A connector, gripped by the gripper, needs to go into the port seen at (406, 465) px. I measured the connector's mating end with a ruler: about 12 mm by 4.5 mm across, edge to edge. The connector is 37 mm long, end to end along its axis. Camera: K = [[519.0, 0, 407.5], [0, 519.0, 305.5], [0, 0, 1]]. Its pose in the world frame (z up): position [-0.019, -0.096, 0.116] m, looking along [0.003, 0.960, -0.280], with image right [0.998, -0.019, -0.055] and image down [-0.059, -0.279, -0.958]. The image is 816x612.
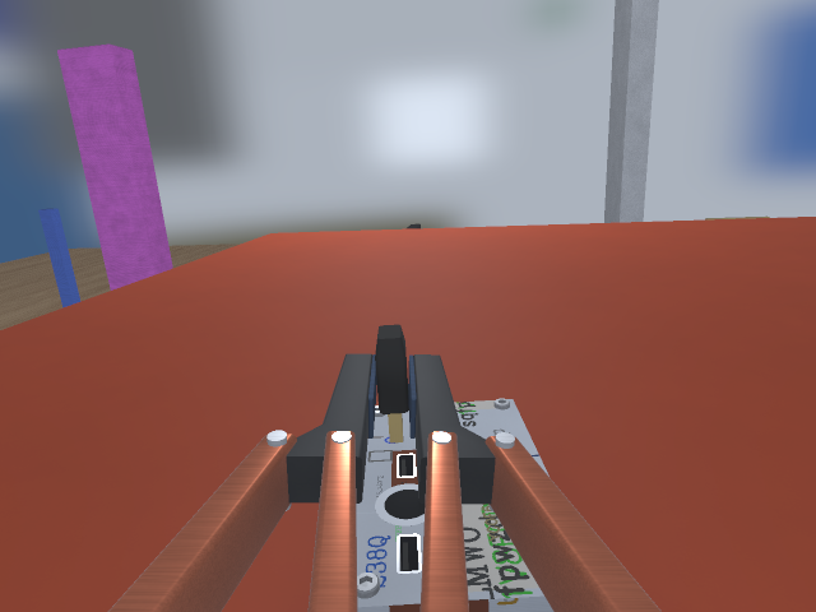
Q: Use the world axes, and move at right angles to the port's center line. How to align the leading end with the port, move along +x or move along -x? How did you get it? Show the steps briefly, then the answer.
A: Move right ≈ 2.6 mm, along [1.00, 0.03, 0.00]
Move to the far side ≈ -7.3 mm, along [-0.03, 1.00, 0.00]
x: 2.6 × 1.0 + -7.3 × -0.03 = 2.8 mm
Answer: +x
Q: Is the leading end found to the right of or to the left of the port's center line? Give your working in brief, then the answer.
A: Leading end at (396, 433), port at (406, 465)
Gap along the axis ≈ 7.8 mm
Pushed straight in, it lands at (398, 454)
Its miss has a component of 7.5 px left
Scale that way ≈ 2.94 px/mm
Offset = 7.5 / 2.94 = 2.6 mm
Answer: left
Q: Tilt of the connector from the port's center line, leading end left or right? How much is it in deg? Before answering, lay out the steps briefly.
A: Leading end at (396, 433)
30 mm back along its center line: (390, 352)
If it were straight, that would be at (390, 352)
The difference has a component of 0.0 px right
At about 3.06 px/mm, that's 0.0 / 3.06 = 0.0 mm
Its back end leans asin(0.0 / 30) = 0° that way
Answer: 0°
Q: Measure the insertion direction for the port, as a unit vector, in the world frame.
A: [0.00, 0.00, -1.00]
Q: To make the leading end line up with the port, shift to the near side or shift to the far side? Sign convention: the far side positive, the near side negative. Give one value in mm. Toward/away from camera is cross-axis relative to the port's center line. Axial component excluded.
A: -7.3
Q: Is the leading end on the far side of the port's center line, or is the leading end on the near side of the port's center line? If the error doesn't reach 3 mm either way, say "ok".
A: far side
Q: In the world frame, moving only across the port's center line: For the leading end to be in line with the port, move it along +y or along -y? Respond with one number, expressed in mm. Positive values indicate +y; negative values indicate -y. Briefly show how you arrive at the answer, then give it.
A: Move right ≈ 2.6 mm, along [1.00, 0.03, 0.00]
Move to the far side ≈ -7.3 mm, along [-0.03, 1.00, 0.00]
y: 2.6 × 0.03 + -7.3 × 1.0 = -7.2 mm
Answer: -7.2
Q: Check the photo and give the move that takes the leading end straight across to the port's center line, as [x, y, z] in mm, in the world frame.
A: [2.8, -7.2, 0.0]
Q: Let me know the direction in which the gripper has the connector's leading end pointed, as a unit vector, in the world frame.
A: [0.00, 0.00, -1.00]
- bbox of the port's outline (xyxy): [399, 454, 414, 476]
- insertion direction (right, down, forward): [0.06, 0.96, 0.28]
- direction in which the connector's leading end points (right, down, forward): [0.06, 0.96, 0.28]
